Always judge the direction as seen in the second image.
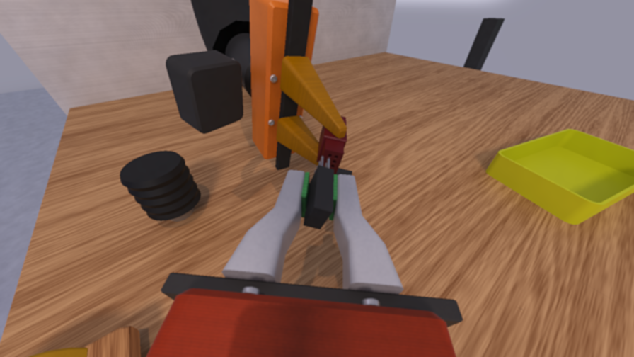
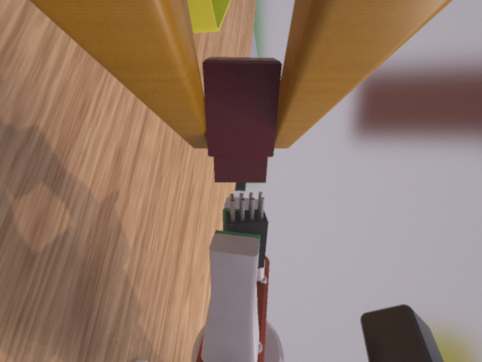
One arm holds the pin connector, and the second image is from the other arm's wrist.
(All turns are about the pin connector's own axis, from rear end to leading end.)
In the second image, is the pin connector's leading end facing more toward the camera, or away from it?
toward
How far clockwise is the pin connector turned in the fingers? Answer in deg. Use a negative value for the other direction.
-17
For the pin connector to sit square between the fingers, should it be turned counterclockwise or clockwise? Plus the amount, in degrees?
clockwise, 17 degrees
